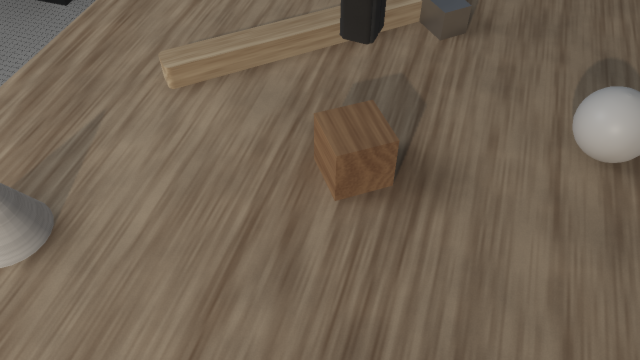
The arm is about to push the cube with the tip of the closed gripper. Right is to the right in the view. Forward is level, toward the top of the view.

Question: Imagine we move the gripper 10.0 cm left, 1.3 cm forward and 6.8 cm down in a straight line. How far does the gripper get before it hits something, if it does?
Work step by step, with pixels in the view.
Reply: Path of the gripper's tip: (361, 30) to (184, 119)
Height above the table: 13.5 cm to 6.7 cm
Nothing is in the way.
Answer: All the way
